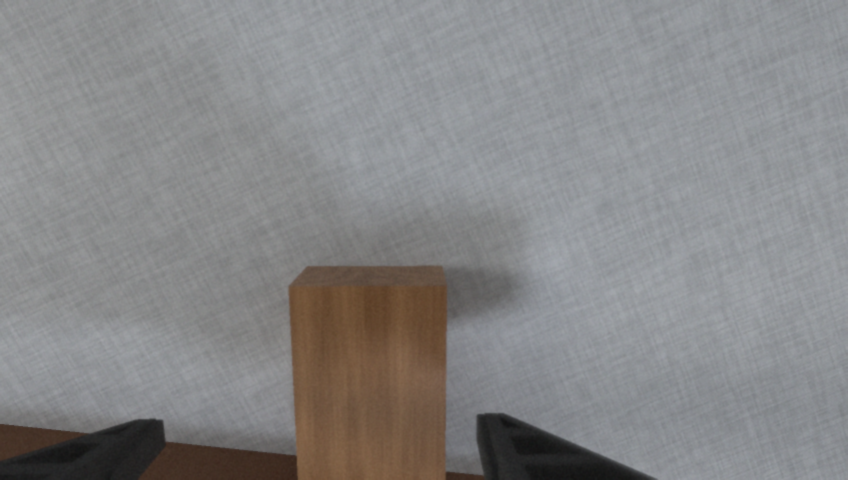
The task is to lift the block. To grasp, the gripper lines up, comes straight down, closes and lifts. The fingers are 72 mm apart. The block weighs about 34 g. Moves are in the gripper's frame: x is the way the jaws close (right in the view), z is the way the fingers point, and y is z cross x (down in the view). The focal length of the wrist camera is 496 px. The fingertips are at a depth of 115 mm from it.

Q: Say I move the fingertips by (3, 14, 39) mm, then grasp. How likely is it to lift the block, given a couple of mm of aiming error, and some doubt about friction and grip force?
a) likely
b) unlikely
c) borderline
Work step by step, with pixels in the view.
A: Open fingertips: (240, 402) and (470, 399)
Their height above the table: 6 mm
Way in: clear.
The fingers overlap it by 17 mm from their tips.
Width at the pads: 42 mm
Once gripped, the pads press on it head-on.
Weight: about 34 g
Center of mass: (373, 370), 12 mm horizontally from the middle of where it's gripped
The pads can hold that.
Answer: a

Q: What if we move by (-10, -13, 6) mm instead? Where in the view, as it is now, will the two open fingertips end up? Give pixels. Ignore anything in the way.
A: (129, 366) and (431, 362)

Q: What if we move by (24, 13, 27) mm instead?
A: (297, 418) and (544, 414)
